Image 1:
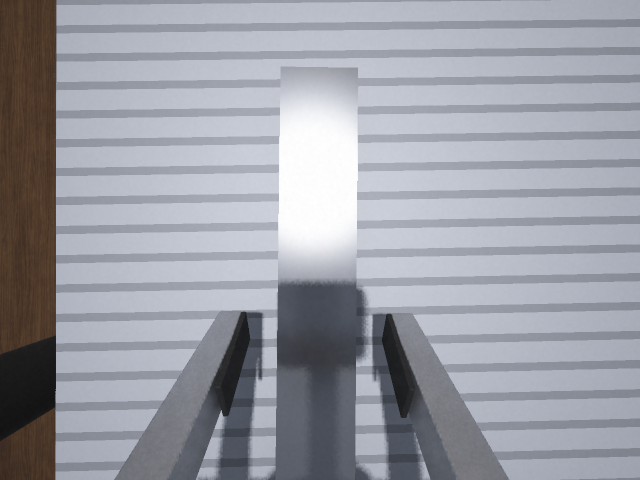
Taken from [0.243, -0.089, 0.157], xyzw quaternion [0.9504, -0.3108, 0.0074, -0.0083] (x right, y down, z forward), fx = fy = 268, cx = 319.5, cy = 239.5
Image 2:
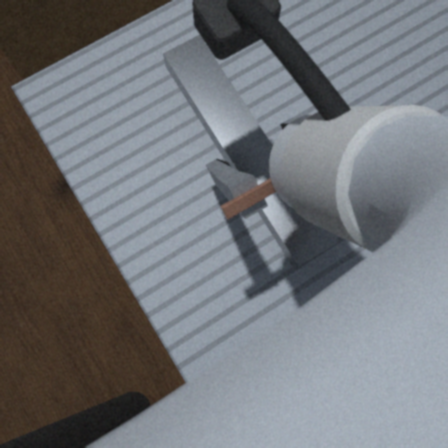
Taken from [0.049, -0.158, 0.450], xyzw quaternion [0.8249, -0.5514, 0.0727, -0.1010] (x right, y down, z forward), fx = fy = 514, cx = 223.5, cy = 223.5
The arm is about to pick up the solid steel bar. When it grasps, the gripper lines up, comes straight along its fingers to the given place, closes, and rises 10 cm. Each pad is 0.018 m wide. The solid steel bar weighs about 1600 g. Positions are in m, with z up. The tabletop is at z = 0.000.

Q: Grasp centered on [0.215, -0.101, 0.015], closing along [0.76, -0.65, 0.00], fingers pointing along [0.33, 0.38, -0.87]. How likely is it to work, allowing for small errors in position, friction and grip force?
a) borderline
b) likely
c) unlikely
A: c
